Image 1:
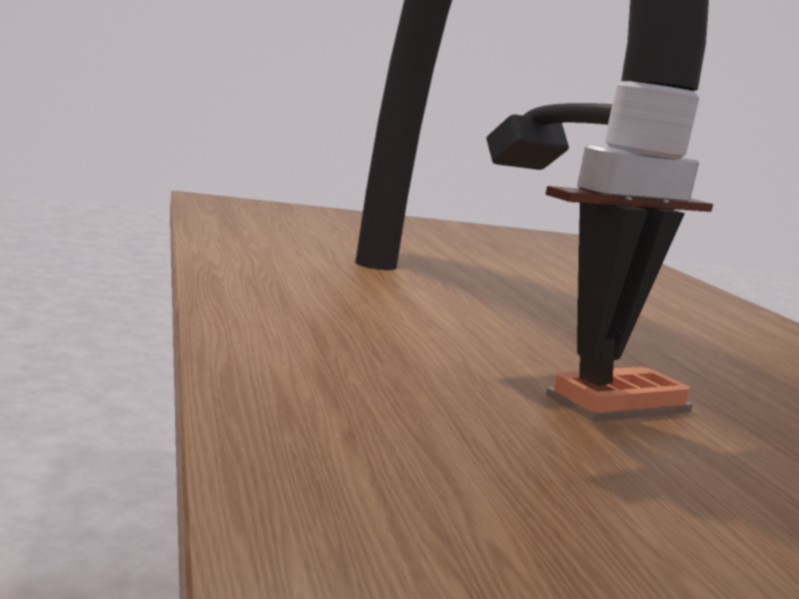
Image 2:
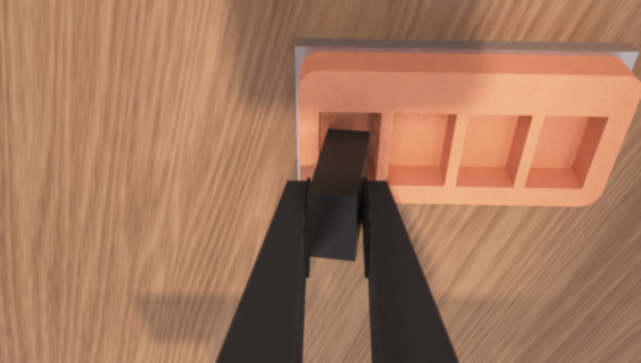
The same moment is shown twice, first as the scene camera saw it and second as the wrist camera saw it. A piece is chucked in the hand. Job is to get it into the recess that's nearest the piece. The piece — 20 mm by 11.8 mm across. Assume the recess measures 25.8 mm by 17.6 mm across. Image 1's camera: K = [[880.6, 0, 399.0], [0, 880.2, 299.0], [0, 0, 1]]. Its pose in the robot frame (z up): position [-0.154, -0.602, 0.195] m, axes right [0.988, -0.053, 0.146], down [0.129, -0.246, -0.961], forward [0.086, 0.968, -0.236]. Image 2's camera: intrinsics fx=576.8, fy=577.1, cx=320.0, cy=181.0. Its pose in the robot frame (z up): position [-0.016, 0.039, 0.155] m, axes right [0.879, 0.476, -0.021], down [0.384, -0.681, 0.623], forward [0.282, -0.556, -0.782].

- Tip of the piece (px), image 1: (595,380)
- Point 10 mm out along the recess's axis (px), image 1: (596,370)

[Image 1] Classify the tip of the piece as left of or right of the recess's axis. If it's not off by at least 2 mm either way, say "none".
none

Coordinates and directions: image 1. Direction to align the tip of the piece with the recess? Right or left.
Left

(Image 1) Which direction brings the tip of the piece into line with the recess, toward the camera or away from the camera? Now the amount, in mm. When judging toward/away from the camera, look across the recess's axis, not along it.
Away, 1.0 mm

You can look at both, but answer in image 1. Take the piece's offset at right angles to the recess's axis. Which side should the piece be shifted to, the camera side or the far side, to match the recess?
The far side, 1.0 mm.

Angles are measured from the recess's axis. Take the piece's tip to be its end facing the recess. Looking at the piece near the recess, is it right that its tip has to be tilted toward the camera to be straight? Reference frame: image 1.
Yes

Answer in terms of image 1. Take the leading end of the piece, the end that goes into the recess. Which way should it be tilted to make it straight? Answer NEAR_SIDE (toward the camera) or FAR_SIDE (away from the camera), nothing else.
NEAR_SIDE
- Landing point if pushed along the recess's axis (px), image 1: (594,384)

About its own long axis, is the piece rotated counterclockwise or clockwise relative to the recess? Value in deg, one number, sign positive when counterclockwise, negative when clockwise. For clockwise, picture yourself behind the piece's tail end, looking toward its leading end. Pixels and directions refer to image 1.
1
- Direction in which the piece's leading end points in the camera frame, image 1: [0.02, 0.97, 0.25]

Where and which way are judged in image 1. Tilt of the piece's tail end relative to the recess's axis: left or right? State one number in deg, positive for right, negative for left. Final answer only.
-9

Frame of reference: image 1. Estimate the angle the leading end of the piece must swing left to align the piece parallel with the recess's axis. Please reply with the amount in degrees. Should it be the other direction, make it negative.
9
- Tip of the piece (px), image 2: (348,160)
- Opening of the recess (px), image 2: (348,150)
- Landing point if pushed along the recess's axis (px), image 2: (348,154)
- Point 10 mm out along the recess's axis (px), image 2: (349,171)
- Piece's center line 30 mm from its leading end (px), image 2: (333,223)
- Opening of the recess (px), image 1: (593,384)
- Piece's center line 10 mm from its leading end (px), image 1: (596,366)
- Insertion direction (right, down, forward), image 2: [0.02, -0.62, 0.78]
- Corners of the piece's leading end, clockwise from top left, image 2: (328,128), (370,131), (367,190), (328,186)
